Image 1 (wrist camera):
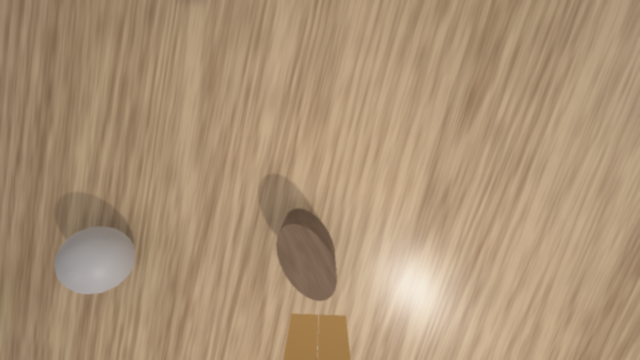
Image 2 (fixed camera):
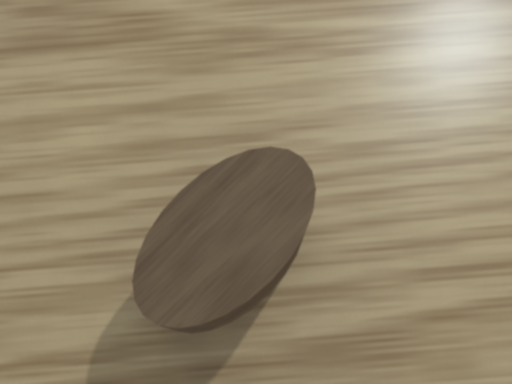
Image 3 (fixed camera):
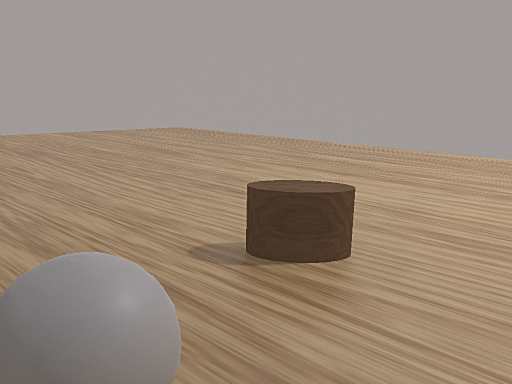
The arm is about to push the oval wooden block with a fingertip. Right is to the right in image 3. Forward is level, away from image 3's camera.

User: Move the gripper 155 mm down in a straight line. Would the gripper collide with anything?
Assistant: No.
